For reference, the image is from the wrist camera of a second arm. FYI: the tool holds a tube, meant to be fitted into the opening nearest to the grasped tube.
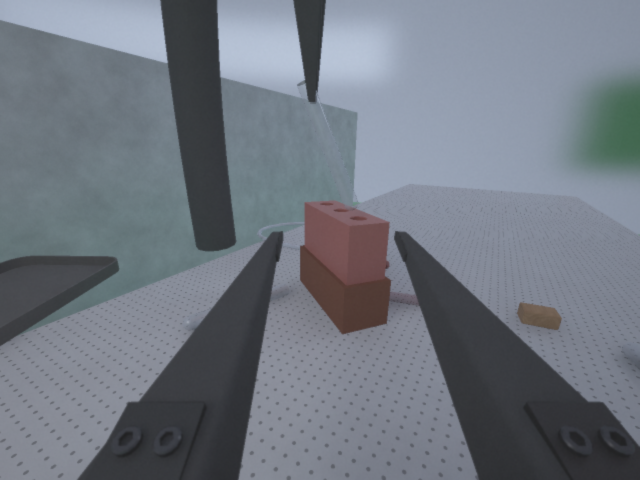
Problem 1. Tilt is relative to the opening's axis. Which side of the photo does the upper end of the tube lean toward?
The left.

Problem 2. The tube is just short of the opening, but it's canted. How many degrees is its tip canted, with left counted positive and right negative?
-23°

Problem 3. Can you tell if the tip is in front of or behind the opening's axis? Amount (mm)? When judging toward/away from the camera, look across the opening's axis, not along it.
Can't tell exactly from this view: probably between 14.0 mm in front and 3.0 mm behind. A closer look or another angle would help.
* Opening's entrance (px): [358, 218]
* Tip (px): [353, 209]
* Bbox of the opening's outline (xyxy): [350, 216, 366, 220]
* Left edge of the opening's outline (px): [350, 217]
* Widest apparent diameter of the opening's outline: 17 px
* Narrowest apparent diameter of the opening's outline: 4 px
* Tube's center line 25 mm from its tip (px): [343, 182]
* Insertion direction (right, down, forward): [-0.02, 0.95, 0.30]
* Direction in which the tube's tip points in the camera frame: [0.38, 0.88, 0.27]
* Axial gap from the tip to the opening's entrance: 7.7 mm
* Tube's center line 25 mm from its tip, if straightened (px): [354, 180]
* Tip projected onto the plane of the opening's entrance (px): [353, 218]
